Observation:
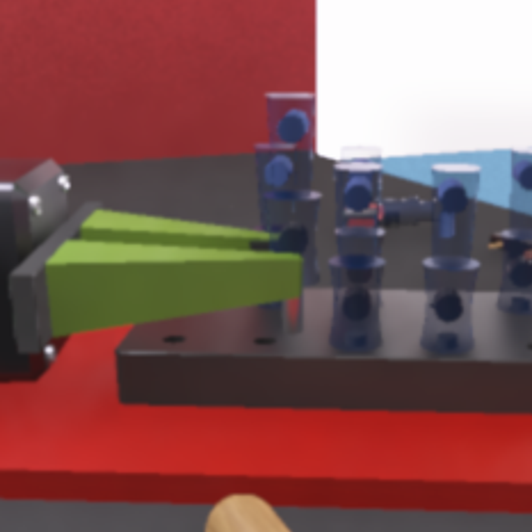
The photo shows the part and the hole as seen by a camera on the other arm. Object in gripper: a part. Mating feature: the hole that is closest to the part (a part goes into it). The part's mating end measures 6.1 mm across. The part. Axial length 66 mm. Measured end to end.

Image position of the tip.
(293, 331)
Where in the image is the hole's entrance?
(264, 341)
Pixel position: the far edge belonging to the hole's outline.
(265, 337)
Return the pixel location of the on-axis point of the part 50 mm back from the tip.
(291, 157)
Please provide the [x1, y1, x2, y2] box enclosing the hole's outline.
[252, 337, 276, 345]
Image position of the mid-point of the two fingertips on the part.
(302, 265)
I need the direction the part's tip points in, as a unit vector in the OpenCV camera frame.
[-0.01, 0.93, 0.36]
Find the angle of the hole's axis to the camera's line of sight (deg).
71 degrees
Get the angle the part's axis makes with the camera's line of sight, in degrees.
72 degrees
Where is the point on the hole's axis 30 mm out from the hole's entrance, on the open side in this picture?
(262, 240)
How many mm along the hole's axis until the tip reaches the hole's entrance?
3 mm
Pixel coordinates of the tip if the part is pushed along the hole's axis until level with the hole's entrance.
(293, 341)
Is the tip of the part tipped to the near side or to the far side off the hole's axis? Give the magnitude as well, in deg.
0 degrees
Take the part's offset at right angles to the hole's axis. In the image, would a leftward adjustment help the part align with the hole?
Yes
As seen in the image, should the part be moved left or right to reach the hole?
Left
